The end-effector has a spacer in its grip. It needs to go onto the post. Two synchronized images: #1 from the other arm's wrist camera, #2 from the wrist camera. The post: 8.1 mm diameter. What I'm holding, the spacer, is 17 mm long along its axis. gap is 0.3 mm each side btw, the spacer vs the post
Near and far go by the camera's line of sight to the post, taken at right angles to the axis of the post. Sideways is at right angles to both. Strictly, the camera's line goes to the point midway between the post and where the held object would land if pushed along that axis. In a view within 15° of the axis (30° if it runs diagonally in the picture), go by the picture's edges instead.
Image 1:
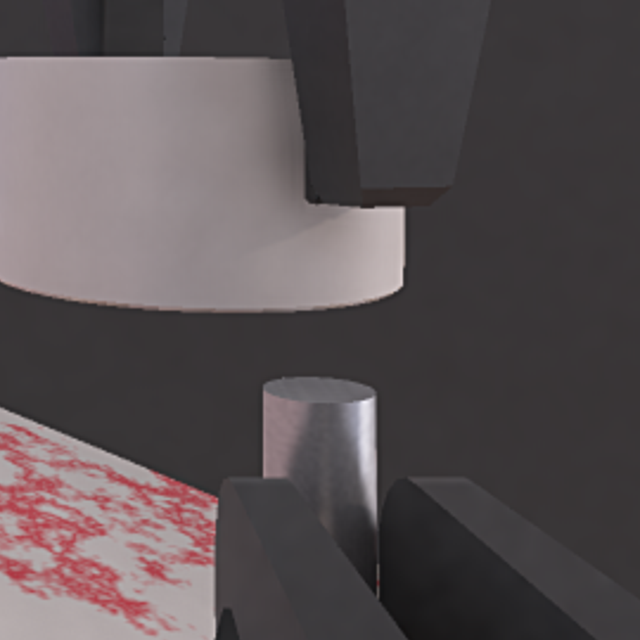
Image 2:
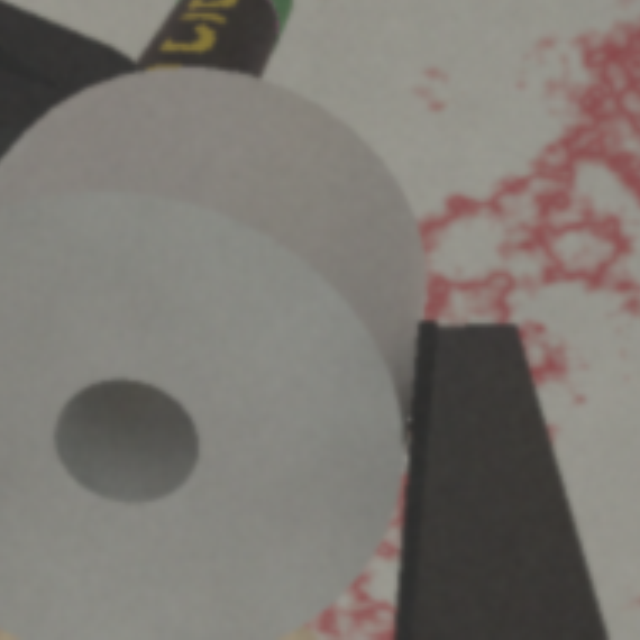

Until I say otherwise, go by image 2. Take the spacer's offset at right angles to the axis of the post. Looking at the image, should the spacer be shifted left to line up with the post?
Yes

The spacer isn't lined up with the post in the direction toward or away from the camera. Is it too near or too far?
Too near

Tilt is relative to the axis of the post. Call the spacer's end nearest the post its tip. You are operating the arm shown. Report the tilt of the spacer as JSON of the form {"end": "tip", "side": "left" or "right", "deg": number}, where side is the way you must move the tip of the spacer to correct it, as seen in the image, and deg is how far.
{"end": "tip", "side": "left", "deg": 2}
